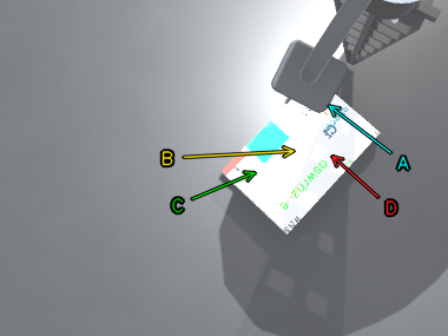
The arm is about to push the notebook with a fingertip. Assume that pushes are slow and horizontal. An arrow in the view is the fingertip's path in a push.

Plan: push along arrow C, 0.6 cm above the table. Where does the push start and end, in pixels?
From (192, 199) to (254, 172)

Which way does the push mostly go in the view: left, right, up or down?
right

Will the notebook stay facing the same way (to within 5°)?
Yes.
